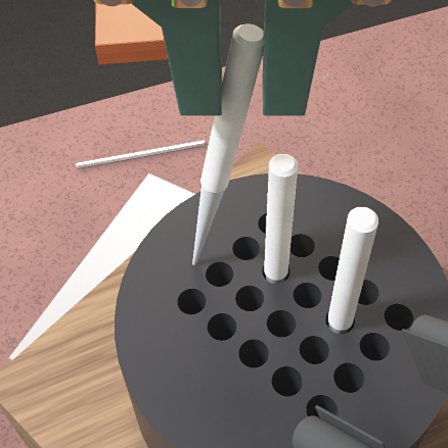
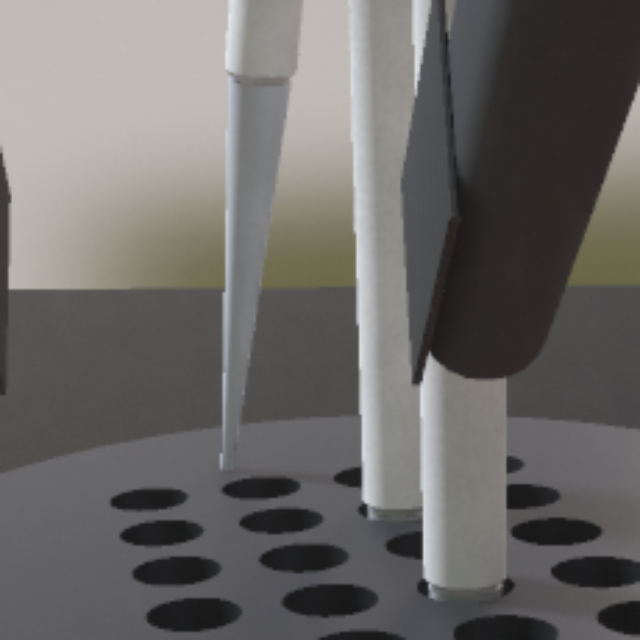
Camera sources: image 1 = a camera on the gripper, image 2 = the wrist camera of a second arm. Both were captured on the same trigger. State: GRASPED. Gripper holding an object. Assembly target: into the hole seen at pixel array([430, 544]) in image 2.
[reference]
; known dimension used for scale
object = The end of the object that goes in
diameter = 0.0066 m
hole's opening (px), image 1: (307, 295)
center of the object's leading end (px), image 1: (194, 263)
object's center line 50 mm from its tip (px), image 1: (217, 169)
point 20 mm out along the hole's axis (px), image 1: (312, 262)
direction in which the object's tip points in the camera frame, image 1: [-0.17, 0.62, 0.76]
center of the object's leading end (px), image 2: (227, 468)
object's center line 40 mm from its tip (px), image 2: (257, 113)
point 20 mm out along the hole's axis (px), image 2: (427, 343)
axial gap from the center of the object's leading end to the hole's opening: 0.3 mm
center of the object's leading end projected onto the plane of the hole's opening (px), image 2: (227, 470)
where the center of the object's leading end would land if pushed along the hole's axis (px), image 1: (194, 263)

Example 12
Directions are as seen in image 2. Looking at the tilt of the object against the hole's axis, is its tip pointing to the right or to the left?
left

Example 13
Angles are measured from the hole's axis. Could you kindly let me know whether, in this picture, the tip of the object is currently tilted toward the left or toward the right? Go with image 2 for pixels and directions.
The tip is tilted toward the left.

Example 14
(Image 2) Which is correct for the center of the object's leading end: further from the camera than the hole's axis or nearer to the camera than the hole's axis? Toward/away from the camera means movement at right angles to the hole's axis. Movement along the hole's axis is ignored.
further

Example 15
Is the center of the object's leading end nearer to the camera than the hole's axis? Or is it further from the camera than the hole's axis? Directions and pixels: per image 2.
further

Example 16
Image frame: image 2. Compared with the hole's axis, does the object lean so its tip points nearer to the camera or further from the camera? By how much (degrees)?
further, 6°

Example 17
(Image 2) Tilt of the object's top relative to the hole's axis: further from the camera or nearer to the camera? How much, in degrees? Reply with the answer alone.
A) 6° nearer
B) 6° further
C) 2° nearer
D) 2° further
A

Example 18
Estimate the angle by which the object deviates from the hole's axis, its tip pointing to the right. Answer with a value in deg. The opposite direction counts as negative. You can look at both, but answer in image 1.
-10

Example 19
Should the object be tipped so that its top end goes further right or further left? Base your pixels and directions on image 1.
left
